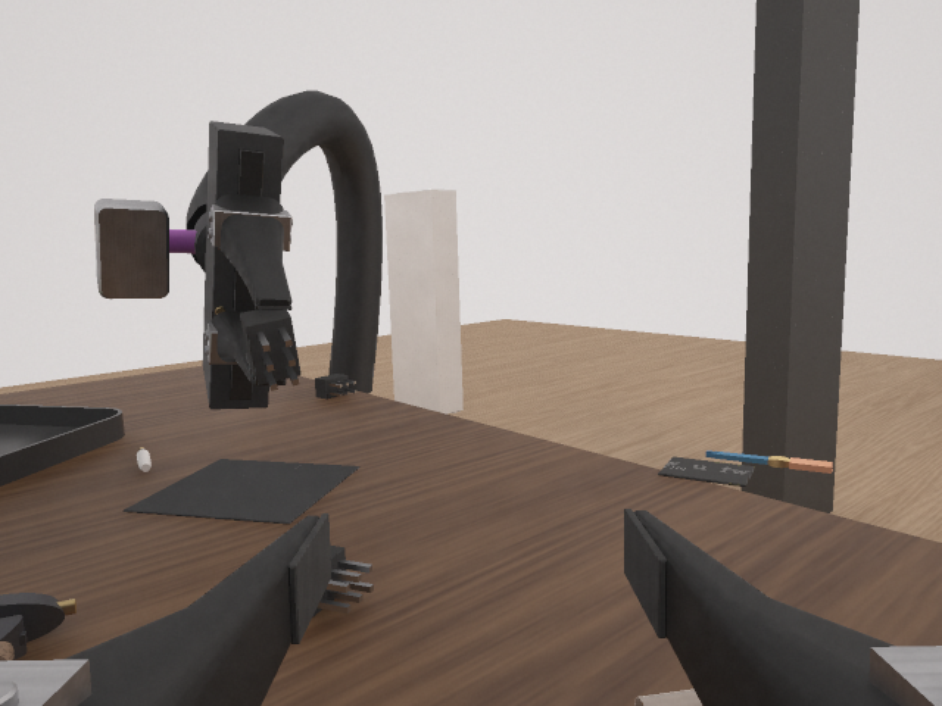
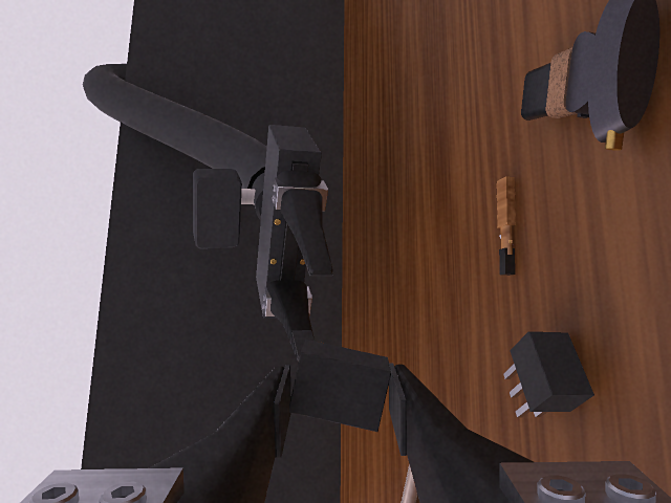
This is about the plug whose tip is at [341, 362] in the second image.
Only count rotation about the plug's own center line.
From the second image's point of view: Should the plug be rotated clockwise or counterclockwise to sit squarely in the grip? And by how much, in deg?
13 degrees counterclockwise
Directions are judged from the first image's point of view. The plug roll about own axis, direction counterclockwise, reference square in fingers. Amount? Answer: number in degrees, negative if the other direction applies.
13
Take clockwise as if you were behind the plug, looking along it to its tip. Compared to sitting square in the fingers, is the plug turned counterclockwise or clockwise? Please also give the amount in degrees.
13 degrees clockwise
